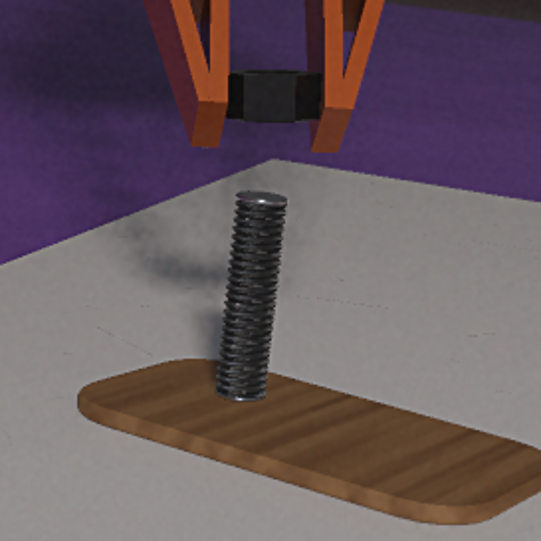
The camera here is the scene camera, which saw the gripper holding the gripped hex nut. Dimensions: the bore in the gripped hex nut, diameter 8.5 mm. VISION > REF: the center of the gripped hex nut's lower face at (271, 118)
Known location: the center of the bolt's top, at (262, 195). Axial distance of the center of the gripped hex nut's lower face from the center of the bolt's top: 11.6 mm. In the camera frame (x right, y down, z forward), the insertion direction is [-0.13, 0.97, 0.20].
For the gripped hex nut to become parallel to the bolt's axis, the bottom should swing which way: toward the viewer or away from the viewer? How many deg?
away, 2°

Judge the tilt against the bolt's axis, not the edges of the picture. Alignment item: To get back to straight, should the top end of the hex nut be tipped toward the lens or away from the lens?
The top end should be tipped 2° toward the lens.

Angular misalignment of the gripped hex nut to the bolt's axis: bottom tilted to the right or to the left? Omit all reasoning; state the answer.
right

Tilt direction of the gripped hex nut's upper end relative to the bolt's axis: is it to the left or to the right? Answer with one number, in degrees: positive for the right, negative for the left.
-6

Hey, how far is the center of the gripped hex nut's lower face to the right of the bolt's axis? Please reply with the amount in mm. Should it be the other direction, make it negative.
0.1

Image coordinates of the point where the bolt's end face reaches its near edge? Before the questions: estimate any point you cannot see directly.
(261, 200)

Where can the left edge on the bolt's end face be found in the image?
(236, 192)

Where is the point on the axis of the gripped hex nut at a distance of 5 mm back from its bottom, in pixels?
(272, 84)

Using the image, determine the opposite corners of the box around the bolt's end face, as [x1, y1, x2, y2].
[236, 190, 288, 201]

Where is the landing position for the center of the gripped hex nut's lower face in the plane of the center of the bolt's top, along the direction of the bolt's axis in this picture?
(263, 195)

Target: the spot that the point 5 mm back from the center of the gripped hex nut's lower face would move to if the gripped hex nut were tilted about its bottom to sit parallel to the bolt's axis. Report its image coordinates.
(275, 84)
